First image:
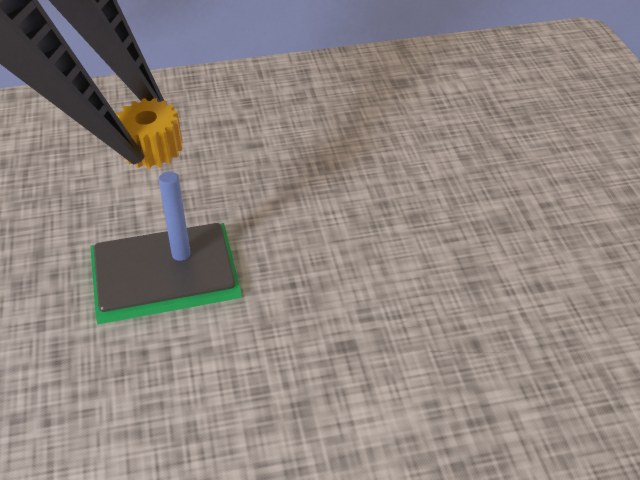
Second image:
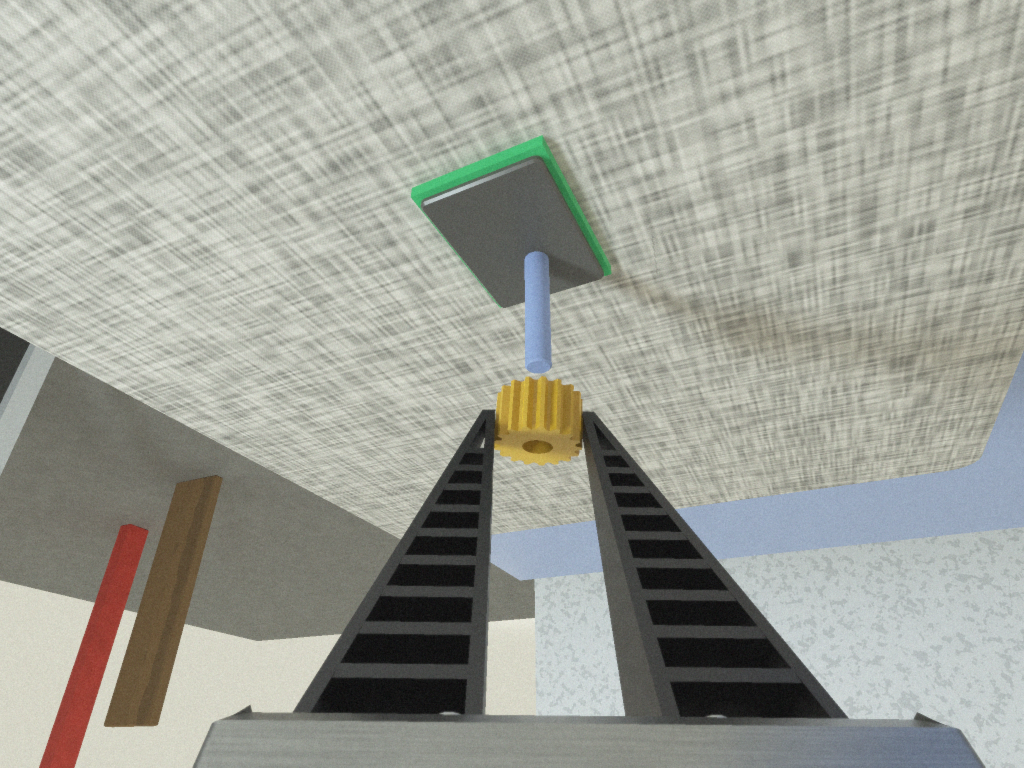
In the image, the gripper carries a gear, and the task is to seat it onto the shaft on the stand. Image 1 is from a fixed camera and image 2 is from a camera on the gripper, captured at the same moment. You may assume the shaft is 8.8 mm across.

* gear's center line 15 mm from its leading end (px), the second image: [537, 442]
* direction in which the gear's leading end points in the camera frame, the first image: [0.02, 0.69, 0.72]
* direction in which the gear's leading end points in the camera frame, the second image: [0.06, -0.85, 0.52]
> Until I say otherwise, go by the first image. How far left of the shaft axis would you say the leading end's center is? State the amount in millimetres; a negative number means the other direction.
4.6
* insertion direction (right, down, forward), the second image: [0.01, -0.85, 0.52]
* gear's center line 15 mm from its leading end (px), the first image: [146, 120]
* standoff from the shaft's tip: 14.8 mm
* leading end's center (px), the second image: [539, 398]
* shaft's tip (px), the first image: [168, 177]
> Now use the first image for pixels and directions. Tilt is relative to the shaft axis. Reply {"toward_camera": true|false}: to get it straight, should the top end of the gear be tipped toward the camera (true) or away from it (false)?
{"toward_camera": false}
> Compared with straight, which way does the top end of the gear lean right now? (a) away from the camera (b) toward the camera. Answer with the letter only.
b
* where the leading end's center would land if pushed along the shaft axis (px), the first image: [157, 175]
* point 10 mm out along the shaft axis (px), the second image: [538, 393]
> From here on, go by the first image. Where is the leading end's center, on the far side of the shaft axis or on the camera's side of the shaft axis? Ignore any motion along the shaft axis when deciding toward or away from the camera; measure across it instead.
far side
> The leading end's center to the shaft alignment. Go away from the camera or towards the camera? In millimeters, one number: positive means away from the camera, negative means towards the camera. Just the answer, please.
-2.3
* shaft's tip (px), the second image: [538, 367]
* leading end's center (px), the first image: [152, 148]
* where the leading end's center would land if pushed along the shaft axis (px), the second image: [539, 358]
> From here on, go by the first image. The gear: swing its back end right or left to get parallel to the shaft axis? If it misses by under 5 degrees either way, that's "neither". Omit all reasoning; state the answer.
neither
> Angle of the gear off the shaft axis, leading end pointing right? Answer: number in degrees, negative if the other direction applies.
1
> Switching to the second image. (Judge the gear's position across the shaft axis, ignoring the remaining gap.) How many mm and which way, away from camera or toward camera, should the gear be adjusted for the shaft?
5.2 mm away from the camera.
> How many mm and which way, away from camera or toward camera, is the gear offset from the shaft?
5.2 mm toward the camera.
